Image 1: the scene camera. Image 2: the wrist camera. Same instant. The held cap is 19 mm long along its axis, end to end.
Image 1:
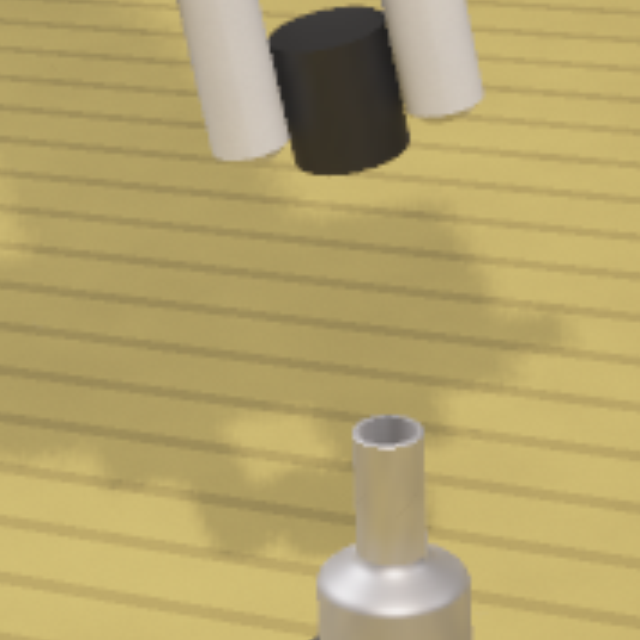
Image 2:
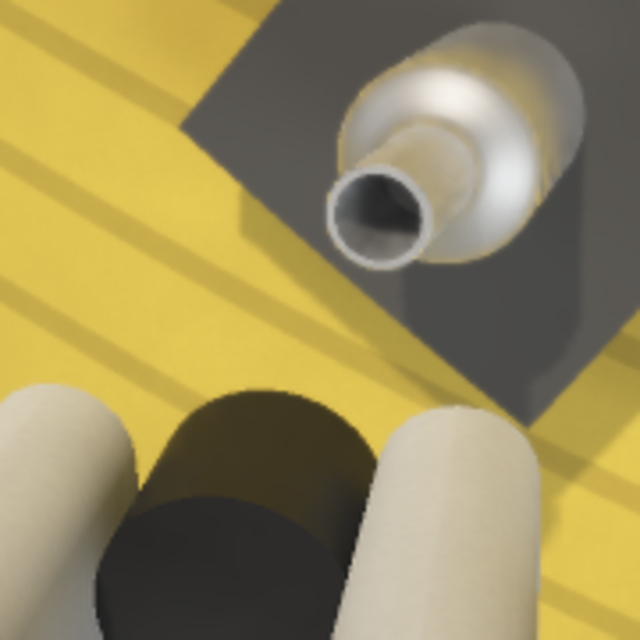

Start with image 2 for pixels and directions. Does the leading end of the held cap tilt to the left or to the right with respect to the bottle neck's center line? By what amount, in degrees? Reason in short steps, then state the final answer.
Leading end at (272, 492)
10 mm back along its center line: (248, 552)
If it were straight, that would be at (225, 547)
The difference has a component of 22.8 px to the right
At about 14.61 px/mm, that's 22.8 / 14.61 = 1.6 mm
Its back end leans asin(1.6 / 10) = 9° that way, so its leading end points to the left
Answer: Left, 9°
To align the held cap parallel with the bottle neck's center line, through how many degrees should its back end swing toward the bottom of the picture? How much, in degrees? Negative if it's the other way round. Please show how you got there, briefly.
Leading end at (272, 492)
10 mm back along its center line: (248, 552)
If it were straight, that would be at (225, 547)
The difference has a component of 3.1 px toward the bottom of the picture
At about 13.42 px/mm, that's 3.1 / 13.42 = 0.2 mm
Its back end leans asin(0.2 / 10) = 1° that way, so its leading end points toward the top of the picture
Answer: -1
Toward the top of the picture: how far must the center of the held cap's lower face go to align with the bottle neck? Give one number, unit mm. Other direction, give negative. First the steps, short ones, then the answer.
Leading end at (272, 492), bottle neck at (377, 217)
Gap along the axis ≈ 38.6 mm
Pushed straight on, it lands at (404, 335)
Its miss has a component of 116.0 px toward the bottom of the picture
Scale that way ≈ 10.42 px/mm
Offset = 116.0 / 10.42 = 11.1 mm
Answer: 11.1
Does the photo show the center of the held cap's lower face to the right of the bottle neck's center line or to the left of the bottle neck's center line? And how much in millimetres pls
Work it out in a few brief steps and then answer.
Leading end at (272, 492), bottle neck at (377, 217)
Gap along the axis ≈ 38.6 mm
Pushed straight on, it lands at (404, 335)
Its miss has a component of 24.9 px to the right
Scale that way ≈ 10.72 px/mm
Offset = 24.9 / 10.72 = 2.3 mm
Answer: Right, 2.3 mm
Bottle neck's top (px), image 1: (387, 430)
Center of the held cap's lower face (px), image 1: (352, 152)
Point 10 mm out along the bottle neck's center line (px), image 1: (385, 367)
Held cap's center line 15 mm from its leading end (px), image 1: (331, 54)
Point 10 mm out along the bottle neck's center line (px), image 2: (347, 244)
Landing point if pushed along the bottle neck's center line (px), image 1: (362, 396)
